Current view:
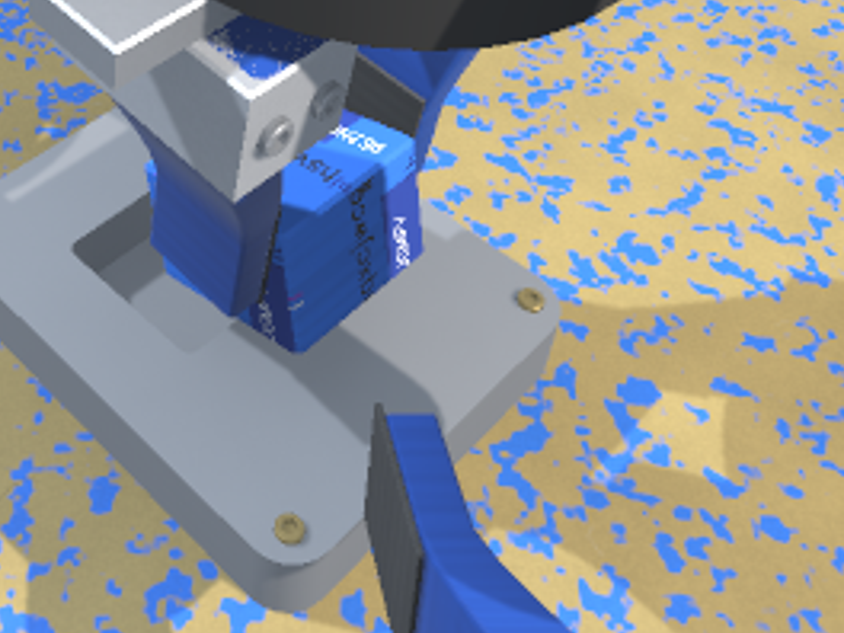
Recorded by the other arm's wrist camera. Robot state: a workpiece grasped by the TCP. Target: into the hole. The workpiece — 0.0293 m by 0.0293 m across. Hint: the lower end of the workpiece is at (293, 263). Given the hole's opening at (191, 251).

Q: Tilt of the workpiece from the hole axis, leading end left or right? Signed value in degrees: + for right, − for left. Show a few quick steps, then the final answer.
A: Leading end at (293, 263)
10 mm back along its center line: (285, 213)
If it were straight, that would be at (296, 220)
The difference has a component of 11.2 px left
At about 6.63 px/mm, that's 11.2 / 6.63 = 1.7 mm
Its rear end leans asin(1.7 / 10) = 10° that way, so its leading end points right
=> 10

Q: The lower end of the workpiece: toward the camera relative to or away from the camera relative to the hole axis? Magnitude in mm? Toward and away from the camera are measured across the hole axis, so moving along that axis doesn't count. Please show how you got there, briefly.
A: Leading end at (293, 263), hole at (191, 251)
Gap along the axis ≈ 11.9 mm
Pushed straight in, it lands at (288, 312)
Its miss has a component of 52.9 px toward the camera
Scale that way ≈ 4.76 px/mm
Offset = 52.9 / 4.76 = 11.1 mm
=> Toward, 11.1 mm

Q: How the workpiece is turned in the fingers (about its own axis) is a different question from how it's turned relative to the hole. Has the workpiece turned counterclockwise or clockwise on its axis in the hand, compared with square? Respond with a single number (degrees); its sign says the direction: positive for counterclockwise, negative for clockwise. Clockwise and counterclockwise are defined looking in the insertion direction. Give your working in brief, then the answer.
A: Across its leading end, its midline runs from (230, 312) to (351, 218)
Square in the fingers, that would run from (230, 312) to (351, 218)
So it's rolled about 0°
=> 0

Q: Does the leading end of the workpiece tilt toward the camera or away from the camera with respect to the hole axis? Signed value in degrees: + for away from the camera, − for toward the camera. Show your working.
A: If it were straight, the workpiece would be seen about 40° from end-on
It's seen about 50° from end-on
Its rear end leans 50 - 40 = 10° away from the camera, so its leading end points toward the camera
=> -10

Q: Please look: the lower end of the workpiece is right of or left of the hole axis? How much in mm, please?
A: Right, 16.7 mm

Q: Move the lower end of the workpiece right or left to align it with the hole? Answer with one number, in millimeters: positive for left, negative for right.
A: 16.7

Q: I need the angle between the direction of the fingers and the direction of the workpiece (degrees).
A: 19 deg
